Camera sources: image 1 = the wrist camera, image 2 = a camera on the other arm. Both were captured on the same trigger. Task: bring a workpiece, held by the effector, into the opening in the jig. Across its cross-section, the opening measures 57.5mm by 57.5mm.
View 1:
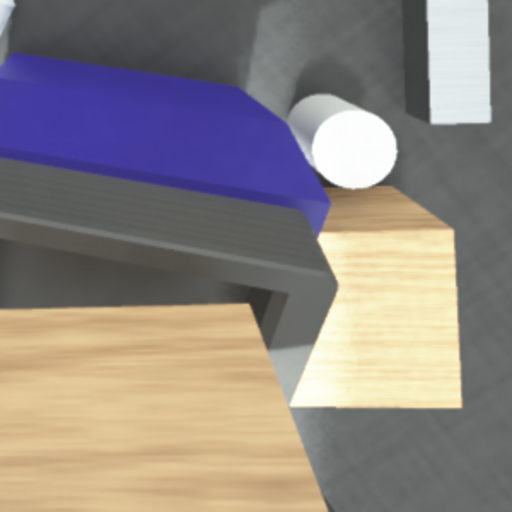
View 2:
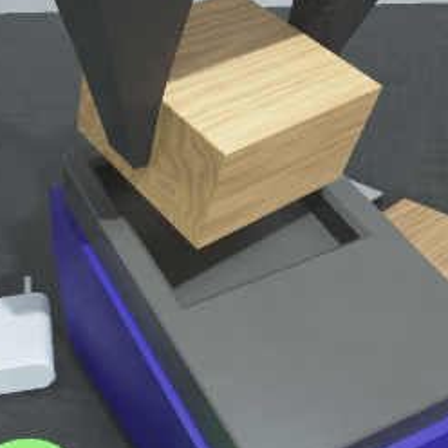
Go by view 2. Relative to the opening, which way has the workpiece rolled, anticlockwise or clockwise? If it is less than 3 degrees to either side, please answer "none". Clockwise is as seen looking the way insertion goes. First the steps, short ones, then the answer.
Across its leading end, its midline runs from [149, 103] to [272, 212]
Matched to the opening, that would run from [162, 99] to [258, 217]
So it's rolled about 10° anticlockwise
Answer: anticlockwise
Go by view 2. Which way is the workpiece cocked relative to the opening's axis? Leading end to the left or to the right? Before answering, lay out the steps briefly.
Leading end at [206, 154]
30 mm back along its center line: [230, 66]
If it were straight, that would be at [220, 68]
The difference has a component of 9.7 px to the right
At about 3.93 px/mm, that's 9.7 / 3.93 = 2.5 mm
Its tail end leans asin(2.5 / 30) = 5° that way, so its leading end points to the left
Answer: left
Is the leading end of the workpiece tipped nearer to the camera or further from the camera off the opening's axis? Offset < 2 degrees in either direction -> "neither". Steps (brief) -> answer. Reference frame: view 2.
Leading end at [206, 154]
30 mm back along its center line: [230, 66]
If it were straight, that would be at [220, 68]
The difference has a component of 4.2 px further from the camera
At about 2.32 px/mm, that's 4.2 / 2.32 = 1.8 mm
Its tail end leans asin(1.8 / 30) = 3° that way, so its leading end points nearer to the camera
Answer: nearer
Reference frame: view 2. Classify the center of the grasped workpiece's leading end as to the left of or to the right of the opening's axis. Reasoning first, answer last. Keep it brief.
Leading end at [206, 154], opening at [221, 196]
Gap along the axis ≈ 12.8 mm
Pushed straight in, it lands at [201, 184]
Its miss has a component of 21.6 px to the left
Scale that way ≈ 3.39 px/mm
Offset = 21.6 / 3.39 = 6.4 mm
Answer: left
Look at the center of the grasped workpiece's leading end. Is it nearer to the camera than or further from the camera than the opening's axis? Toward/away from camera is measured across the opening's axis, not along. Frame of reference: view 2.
further
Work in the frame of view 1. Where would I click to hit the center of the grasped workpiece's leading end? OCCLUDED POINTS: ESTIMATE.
[97, 406]
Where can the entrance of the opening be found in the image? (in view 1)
[107, 367]
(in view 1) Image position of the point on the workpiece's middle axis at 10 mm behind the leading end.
[101, 468]
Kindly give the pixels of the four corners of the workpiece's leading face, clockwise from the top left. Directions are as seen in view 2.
[77, 130], [213, 79], [339, 178], [197, 250]
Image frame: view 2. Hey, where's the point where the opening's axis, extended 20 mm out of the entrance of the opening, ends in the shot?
[231, 146]
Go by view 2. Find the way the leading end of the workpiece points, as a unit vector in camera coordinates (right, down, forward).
[-0.08, 0.70, 0.71]
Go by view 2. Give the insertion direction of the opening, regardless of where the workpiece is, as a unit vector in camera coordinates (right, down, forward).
[0.02, 0.67, 0.74]
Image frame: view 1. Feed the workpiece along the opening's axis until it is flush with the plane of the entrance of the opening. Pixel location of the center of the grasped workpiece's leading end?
[98, 343]
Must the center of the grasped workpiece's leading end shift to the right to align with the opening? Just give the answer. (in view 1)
yes
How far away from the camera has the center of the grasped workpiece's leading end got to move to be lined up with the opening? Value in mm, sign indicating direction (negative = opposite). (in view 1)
7.0
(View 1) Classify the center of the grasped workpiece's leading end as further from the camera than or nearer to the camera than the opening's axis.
nearer
